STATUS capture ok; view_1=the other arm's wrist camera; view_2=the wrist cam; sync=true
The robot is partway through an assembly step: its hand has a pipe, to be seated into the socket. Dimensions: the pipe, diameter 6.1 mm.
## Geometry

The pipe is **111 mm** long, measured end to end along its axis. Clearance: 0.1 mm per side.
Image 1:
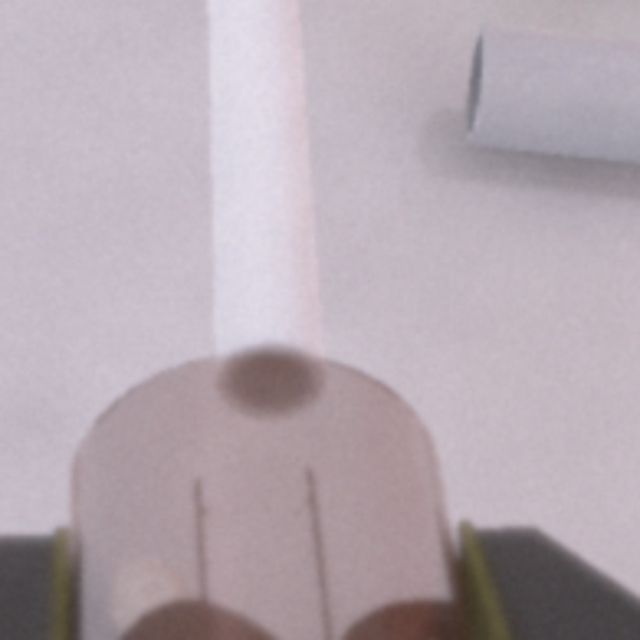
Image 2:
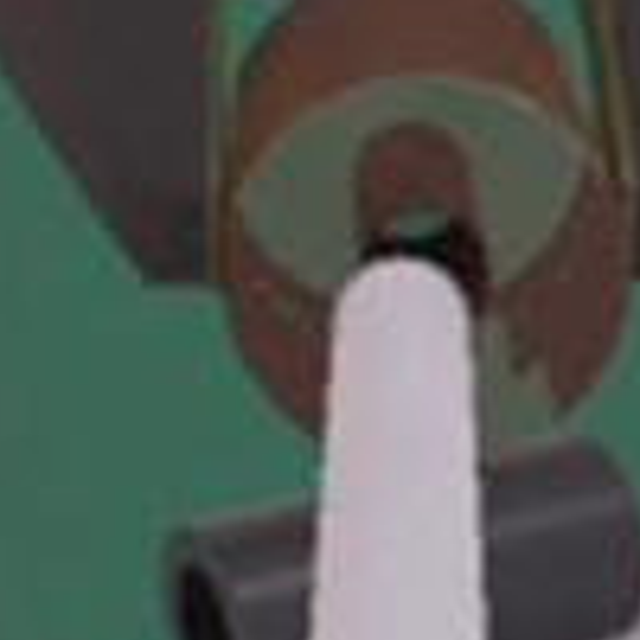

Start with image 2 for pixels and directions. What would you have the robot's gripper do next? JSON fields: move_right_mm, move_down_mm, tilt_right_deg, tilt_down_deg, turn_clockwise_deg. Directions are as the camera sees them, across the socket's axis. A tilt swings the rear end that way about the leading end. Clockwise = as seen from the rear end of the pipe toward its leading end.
{"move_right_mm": 1.5, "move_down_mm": -0.3, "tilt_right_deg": 2, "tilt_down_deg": 2, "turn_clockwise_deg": 0}
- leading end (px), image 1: [270, 381]
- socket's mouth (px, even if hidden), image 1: [254, 483]
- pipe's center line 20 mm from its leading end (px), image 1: [260, 154]
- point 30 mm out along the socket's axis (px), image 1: [223, 141]
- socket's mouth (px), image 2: [426, 276]
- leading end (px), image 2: [401, 324]
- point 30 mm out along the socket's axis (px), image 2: [454, 451]
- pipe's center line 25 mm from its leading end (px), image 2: [399, 457]
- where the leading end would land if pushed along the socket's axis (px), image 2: [395, 281]
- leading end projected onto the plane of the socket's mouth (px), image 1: [281, 486]
